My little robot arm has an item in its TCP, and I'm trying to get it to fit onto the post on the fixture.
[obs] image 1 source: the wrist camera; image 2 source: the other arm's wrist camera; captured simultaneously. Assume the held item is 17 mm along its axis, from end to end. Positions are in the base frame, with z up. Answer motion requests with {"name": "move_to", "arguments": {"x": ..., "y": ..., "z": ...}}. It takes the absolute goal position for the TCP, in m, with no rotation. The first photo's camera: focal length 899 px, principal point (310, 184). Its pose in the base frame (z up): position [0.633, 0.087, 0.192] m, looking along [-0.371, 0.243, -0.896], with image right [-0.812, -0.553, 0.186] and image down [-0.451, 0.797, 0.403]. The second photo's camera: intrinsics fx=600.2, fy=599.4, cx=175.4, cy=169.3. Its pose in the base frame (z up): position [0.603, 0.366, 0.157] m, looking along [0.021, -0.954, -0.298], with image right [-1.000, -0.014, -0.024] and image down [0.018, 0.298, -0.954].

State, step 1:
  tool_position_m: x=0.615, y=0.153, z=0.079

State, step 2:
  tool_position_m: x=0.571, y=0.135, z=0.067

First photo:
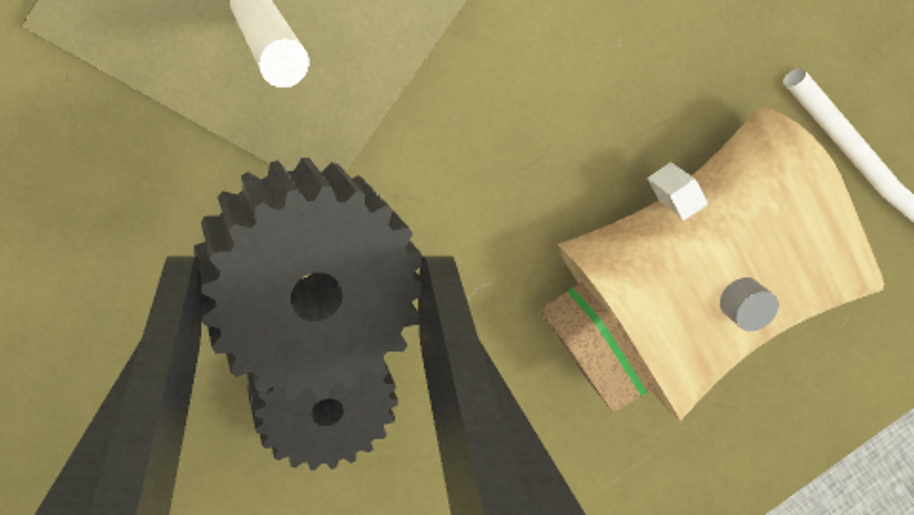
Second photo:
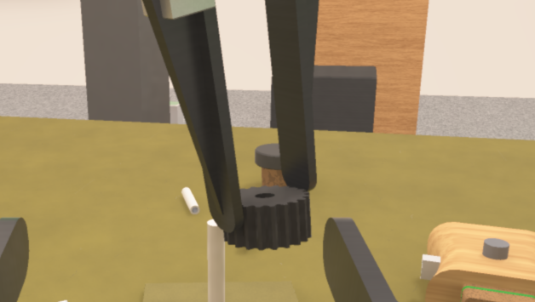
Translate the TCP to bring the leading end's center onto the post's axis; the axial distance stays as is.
{"name": "move_to", "arguments": {"x": 0.591, "y": 0.108, "z": 0.067}}

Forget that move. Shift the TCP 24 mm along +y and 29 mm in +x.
{"name": "move_to", "arguments": {"x": 0.600, "y": 0.159, "z": 0.067}}
